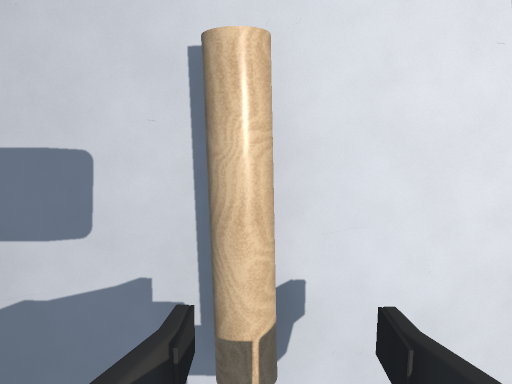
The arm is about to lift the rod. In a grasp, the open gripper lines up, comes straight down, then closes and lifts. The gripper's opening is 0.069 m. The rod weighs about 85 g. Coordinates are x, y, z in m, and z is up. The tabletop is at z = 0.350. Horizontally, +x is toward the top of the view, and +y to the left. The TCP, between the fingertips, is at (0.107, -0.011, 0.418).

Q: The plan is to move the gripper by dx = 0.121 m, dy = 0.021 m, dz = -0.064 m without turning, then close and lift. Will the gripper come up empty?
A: No.

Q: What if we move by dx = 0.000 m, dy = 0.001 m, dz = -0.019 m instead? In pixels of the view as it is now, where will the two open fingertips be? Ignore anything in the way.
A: (200, 306) and (361, 308)

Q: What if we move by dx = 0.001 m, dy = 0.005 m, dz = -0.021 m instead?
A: (191, 302) and (350, 304)

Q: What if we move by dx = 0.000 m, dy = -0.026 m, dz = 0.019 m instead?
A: (262, 356) and (471, 358)

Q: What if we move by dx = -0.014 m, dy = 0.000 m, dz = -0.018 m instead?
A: (202, 338) and (362, 340)

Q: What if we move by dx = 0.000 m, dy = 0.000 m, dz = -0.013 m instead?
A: (200, 313) and (367, 314)

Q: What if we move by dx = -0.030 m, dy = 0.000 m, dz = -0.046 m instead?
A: (211, 339) and (347, 341)
